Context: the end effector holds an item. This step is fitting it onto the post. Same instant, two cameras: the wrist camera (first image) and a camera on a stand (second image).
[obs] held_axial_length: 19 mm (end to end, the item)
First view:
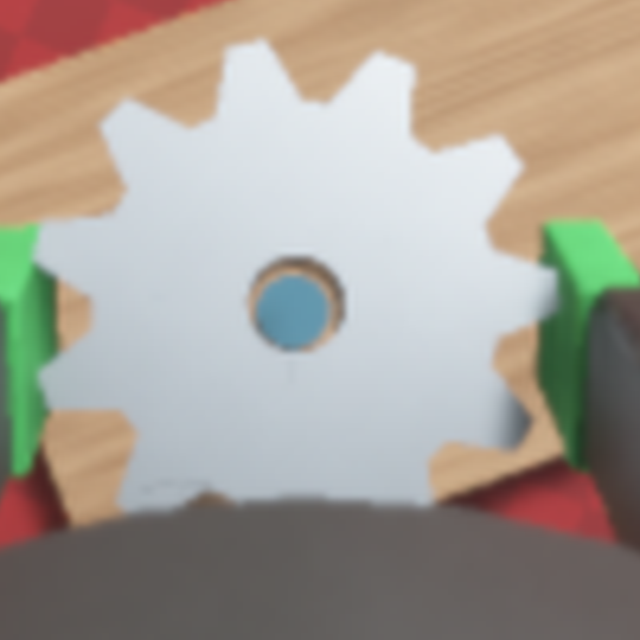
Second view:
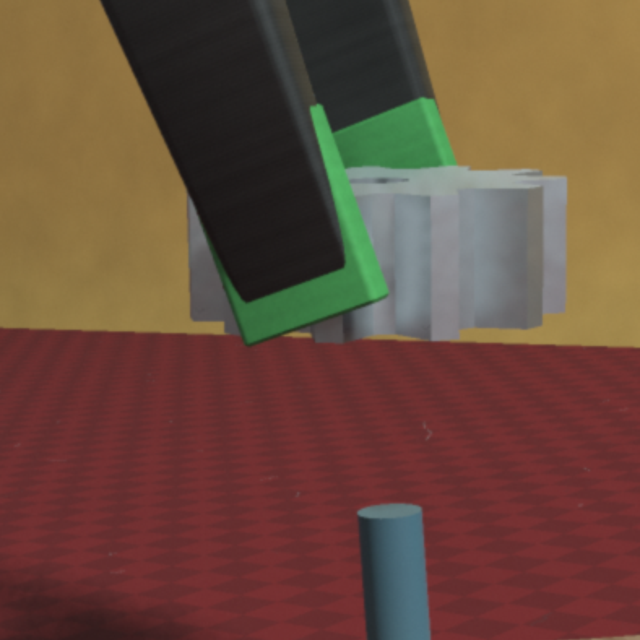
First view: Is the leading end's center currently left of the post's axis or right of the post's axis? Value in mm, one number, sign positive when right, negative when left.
0.0
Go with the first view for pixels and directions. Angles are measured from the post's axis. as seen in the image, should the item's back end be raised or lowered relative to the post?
it should be lowered.
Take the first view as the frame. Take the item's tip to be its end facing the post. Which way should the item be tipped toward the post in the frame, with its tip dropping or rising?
rising
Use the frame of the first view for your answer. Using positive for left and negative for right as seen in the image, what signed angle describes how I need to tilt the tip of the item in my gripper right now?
-2°
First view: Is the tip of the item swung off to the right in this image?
No.
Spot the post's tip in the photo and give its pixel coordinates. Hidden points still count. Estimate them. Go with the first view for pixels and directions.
(292, 311)
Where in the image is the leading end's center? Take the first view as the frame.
(292, 314)
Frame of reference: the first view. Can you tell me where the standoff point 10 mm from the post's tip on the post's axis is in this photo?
(292, 312)
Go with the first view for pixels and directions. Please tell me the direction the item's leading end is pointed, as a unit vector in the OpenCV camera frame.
[-0.04, 0.05, 1.00]
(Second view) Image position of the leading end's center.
(375, 310)
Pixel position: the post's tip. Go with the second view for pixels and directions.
(389, 511)
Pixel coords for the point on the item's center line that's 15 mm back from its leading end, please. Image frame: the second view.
(374, 210)
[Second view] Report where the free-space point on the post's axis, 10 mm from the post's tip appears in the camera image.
(384, 446)
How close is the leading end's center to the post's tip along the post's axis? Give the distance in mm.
30.6 mm
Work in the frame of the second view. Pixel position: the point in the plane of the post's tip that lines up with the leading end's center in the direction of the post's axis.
(390, 511)
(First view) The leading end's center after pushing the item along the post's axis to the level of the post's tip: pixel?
(292, 311)
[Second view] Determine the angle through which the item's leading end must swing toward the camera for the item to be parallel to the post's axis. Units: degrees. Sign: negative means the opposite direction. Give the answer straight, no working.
3
